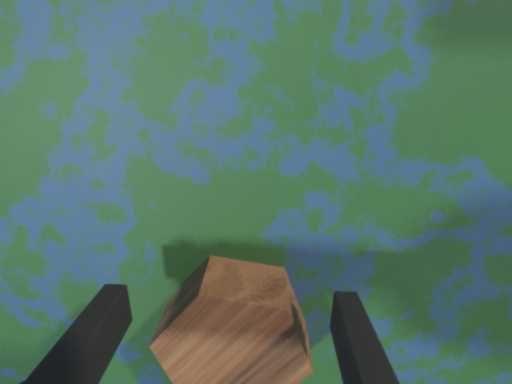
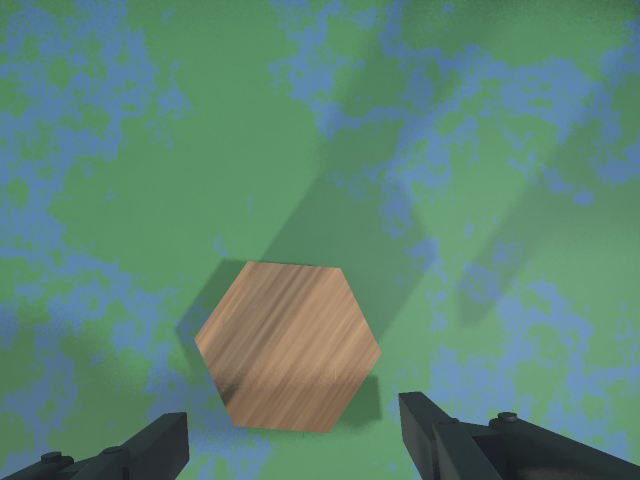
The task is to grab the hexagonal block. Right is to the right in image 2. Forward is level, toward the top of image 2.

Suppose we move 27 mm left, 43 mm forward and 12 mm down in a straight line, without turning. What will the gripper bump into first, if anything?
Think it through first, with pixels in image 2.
Path of the gripper's tip: [294, 427] to [224, 297]
Height above the table: 27 mm to 16 mm
After 15 mm, a finger hits the hexagonal block at [376, 356].
Answer: The hexagonal block
